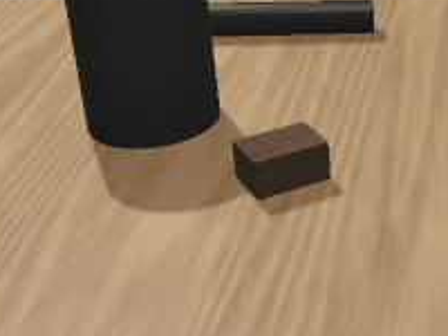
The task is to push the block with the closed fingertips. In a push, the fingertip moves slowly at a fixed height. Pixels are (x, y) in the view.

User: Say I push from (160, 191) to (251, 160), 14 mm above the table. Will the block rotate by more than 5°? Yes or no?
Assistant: No
